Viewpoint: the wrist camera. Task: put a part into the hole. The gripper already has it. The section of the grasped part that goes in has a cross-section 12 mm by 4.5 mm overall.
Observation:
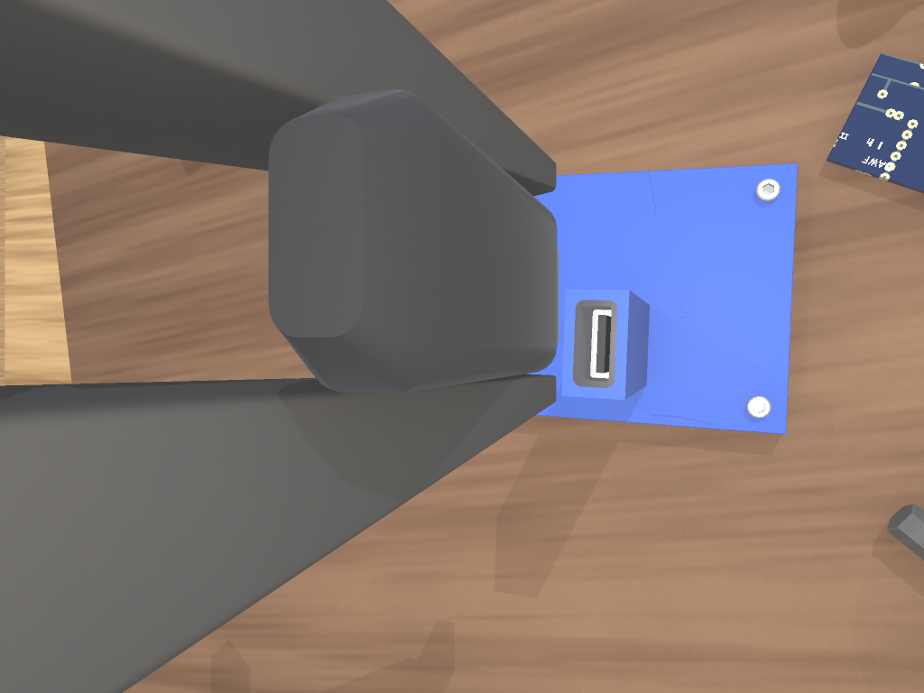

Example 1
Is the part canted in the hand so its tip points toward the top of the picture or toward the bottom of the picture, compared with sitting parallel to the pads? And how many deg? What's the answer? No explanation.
0°

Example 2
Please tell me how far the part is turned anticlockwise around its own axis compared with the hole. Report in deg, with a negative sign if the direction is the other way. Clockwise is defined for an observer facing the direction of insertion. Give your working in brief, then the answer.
Across its tip, its midline runs from (542, 343) to (542, 250)
Matched to the hole, that would run from (540, 343) to (543, 250)
So it's rolled about 2° anticlockwise
So: 2

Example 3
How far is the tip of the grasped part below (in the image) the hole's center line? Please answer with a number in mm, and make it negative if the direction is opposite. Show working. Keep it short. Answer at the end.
Tip at (542, 296), hole at (594, 343)
Gap along the axis ≈ 26.4 mm
Pushed straight in, it lands at (578, 307)
Its miss has a component of 36.1 px toward the top of the picture
Scale that way ≈ 6.03 px/mm
Offset = 36.1 / 6.03 = 6.0 mm
So: -6.0
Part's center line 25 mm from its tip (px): (480, 277)
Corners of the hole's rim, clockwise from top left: (581, 305), (611, 306), (608, 382), (578, 380)
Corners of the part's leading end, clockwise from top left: (525, 251), (559, 249), (559, 343), (525, 343)
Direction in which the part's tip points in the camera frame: [0.34, 0.00, 0.94]
